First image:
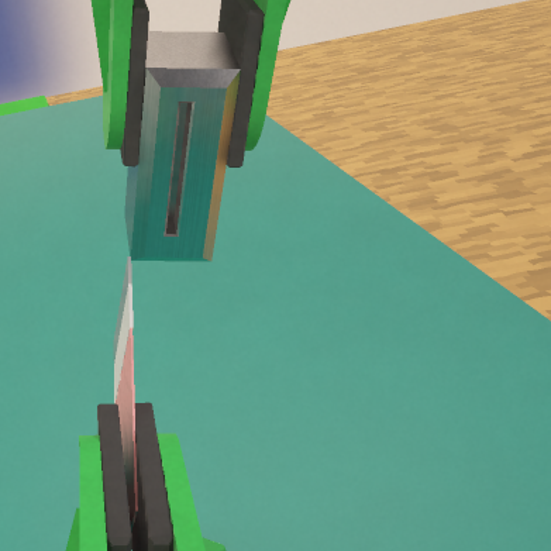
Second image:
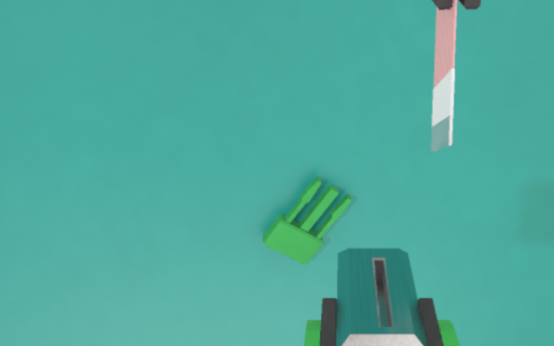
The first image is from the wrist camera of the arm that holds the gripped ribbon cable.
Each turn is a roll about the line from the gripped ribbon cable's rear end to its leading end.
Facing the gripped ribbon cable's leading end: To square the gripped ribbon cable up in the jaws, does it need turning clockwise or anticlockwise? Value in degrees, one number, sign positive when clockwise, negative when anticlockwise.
4

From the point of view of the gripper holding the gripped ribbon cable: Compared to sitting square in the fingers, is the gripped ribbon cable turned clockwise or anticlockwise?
clockwise

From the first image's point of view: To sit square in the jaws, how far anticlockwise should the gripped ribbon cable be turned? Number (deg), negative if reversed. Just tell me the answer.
4
